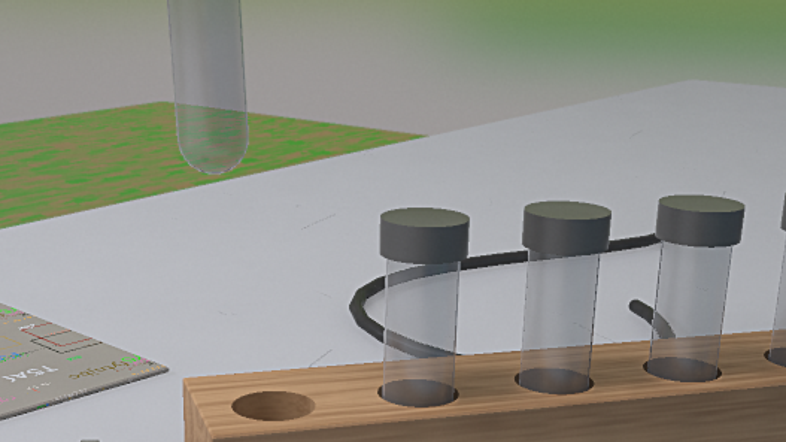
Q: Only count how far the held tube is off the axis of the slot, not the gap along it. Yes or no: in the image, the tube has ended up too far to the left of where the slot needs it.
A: Yes
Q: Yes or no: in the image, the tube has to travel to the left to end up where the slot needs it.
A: No
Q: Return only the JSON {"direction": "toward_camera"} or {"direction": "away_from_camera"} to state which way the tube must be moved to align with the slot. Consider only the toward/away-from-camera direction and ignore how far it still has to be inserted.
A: {"direction": "toward_camera"}
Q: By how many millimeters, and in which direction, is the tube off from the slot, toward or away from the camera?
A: 30 mm away from the camera
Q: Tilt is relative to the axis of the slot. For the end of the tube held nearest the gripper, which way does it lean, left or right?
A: left
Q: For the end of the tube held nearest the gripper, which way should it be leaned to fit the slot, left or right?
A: right
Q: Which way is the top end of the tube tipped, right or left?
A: It's tipped left.
